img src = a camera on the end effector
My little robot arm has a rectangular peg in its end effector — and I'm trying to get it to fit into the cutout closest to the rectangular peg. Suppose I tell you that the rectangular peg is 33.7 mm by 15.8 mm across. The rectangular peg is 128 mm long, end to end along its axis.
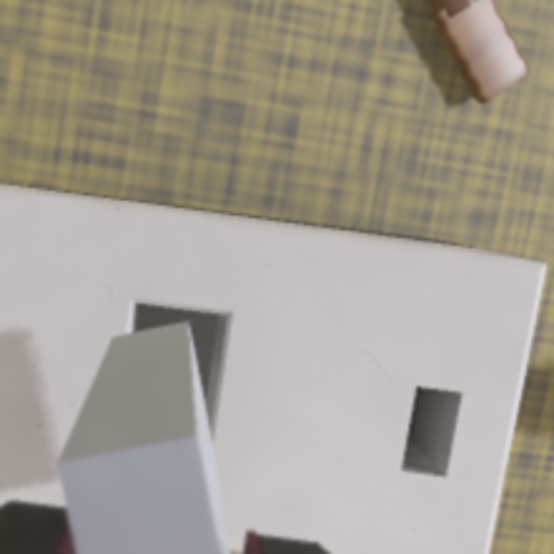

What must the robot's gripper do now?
Turn the rectangular peg 19° clockwise, as seen from its rear end. Then push it straight in.
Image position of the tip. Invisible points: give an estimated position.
(166, 409)
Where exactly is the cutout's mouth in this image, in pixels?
(169, 395)
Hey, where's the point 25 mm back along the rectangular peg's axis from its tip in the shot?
(165, 431)
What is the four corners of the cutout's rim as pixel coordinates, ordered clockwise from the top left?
(134, 302), (228, 315), (202, 486), (111, 473)
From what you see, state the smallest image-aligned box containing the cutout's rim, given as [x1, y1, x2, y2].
[111, 302, 228, 486]
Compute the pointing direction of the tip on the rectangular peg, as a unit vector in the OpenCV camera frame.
[0.04, -0.21, 0.98]
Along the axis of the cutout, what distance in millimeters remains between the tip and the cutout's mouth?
Hard to tell from nearly end-on: about 8 to 39 mm. A side view would help.
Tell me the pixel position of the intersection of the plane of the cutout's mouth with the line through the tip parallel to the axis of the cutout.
(167, 394)
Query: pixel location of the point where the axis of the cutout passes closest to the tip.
(168, 410)
